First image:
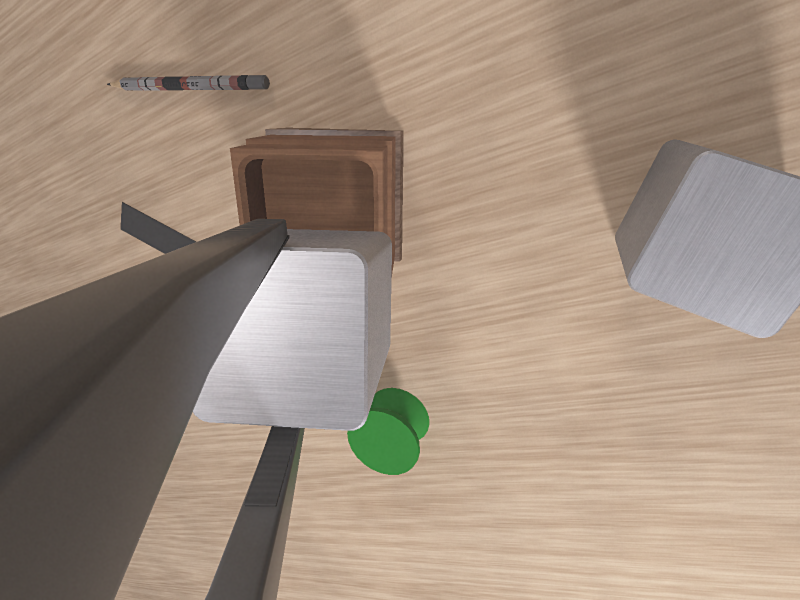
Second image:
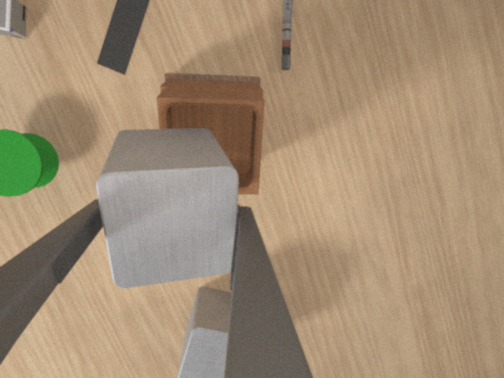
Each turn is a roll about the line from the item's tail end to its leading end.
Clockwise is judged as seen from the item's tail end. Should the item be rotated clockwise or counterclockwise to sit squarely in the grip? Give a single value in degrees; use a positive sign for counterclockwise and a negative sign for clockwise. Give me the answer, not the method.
-1
